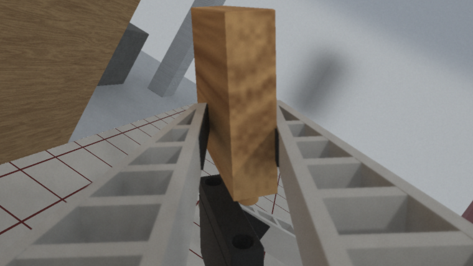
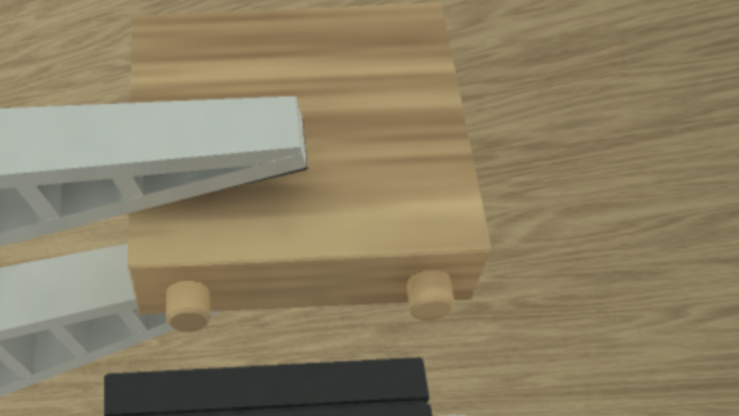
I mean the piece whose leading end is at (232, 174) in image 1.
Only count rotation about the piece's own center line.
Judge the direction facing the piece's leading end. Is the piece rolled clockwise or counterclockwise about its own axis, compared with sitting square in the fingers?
clockwise
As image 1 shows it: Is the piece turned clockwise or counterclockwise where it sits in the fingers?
counterclockwise
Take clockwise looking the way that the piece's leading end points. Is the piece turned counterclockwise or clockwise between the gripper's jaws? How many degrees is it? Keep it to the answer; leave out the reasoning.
counterclockwise, 15.3°
